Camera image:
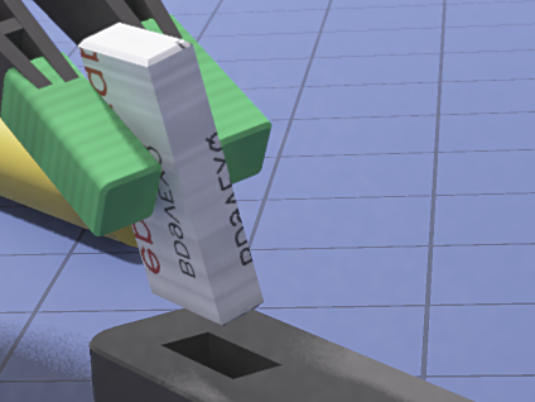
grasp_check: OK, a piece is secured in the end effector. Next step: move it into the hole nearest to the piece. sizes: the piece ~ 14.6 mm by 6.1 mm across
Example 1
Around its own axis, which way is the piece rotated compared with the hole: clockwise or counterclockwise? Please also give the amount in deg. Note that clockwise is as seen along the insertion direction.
0.0°
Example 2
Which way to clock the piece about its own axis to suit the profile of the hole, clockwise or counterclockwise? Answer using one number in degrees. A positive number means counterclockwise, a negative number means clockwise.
0.0
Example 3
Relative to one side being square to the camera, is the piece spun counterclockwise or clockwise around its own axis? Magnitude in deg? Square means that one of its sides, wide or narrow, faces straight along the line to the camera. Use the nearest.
27.6° counterclockwise
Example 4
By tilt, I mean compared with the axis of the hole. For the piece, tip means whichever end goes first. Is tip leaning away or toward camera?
away
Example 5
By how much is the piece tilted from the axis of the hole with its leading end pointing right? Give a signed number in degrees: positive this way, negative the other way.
11.2
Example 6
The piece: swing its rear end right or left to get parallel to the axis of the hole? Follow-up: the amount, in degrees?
11.2° right
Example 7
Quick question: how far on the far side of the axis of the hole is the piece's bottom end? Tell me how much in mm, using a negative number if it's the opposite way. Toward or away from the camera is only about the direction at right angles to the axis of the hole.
0
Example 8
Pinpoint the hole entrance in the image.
[220, 354]
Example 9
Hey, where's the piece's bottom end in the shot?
[208, 301]
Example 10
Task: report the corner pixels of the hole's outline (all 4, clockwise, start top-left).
[160, 345], [208, 331], [282, 365], [233, 379]
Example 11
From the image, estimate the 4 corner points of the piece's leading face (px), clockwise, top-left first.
[159, 296], [193, 278], [258, 306], [224, 326]
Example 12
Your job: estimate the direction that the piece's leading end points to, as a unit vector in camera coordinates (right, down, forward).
[0.26, 0.87, 0.41]
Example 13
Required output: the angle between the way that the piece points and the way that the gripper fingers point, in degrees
59.5
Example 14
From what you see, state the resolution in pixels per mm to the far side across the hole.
2.9
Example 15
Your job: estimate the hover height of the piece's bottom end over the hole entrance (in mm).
7
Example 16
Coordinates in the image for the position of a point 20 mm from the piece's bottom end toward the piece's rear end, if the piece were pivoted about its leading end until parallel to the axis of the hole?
[197, 133]
